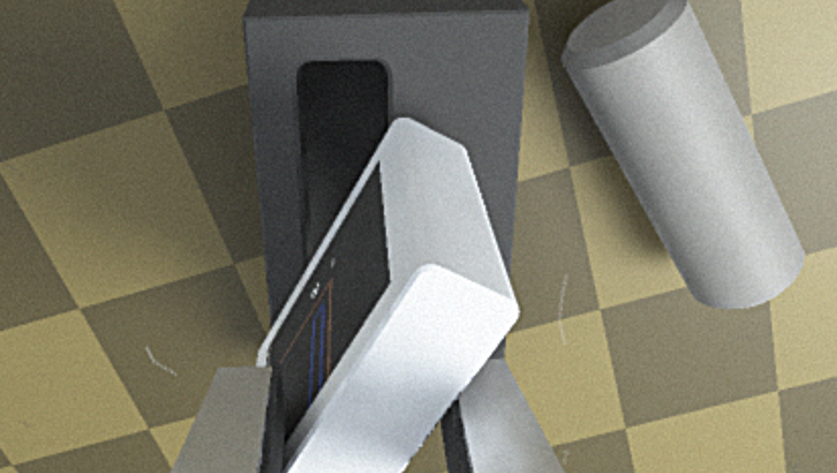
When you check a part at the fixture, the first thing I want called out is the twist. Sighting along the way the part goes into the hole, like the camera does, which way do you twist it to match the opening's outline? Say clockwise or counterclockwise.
counterclockwise

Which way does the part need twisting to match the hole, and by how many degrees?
Counterclockwise, 30°

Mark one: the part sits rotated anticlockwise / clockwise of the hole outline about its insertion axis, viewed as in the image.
clockwise

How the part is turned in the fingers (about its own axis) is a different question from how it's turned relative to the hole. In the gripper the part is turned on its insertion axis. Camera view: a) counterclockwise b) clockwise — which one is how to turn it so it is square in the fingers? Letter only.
a

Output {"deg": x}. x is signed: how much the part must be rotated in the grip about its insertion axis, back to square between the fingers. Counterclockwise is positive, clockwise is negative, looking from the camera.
{"deg": 30}

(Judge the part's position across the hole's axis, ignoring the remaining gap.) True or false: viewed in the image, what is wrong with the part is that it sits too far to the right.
True

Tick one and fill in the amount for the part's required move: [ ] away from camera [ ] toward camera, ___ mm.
Toward camera, 5.7 mm
